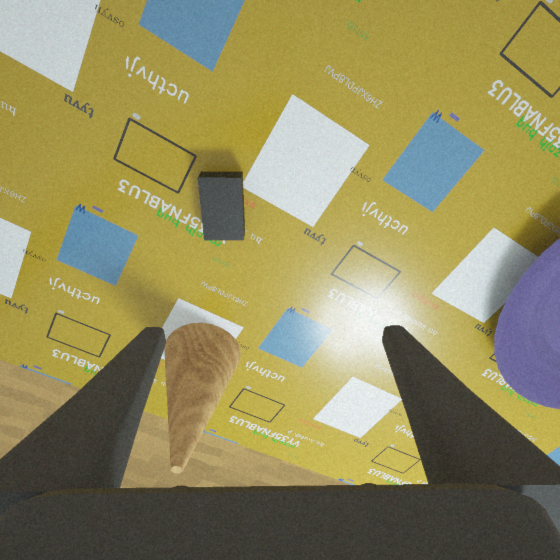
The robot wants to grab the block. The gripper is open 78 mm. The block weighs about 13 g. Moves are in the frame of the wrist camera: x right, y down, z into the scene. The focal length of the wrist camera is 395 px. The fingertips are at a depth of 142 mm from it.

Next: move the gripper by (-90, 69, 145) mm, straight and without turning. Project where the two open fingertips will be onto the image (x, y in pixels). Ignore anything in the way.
(99, 403) and (206, 402)

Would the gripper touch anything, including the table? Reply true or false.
true

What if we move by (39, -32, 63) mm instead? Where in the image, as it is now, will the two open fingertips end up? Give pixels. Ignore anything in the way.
(275, 256) and (425, 256)

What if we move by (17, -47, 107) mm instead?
(241, 236) and (365, 236)

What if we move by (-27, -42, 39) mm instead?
(131, 231) and (302, 230)

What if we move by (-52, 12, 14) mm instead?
(42, 361) and (240, 359)

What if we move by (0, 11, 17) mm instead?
(177, 356) and (371, 355)

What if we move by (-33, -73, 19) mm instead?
(96, 149) and (288, 149)

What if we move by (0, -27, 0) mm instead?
(165, 260) and (382, 259)
